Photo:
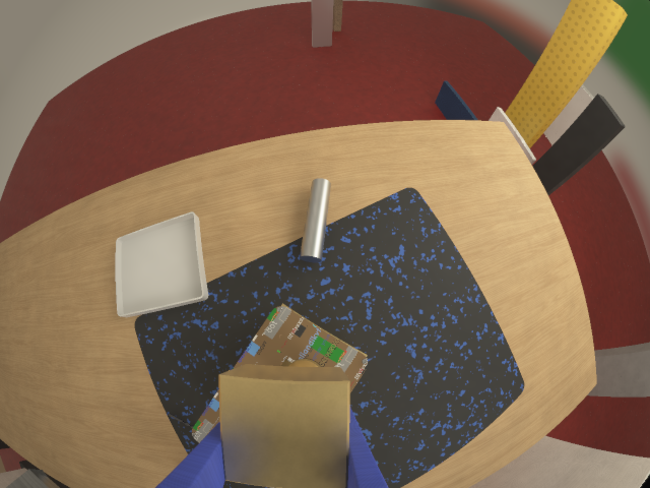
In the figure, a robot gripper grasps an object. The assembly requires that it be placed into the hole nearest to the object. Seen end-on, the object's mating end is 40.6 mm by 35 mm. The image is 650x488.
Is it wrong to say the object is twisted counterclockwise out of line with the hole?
No
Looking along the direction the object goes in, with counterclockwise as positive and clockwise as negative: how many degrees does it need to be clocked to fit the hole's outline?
-32.2°
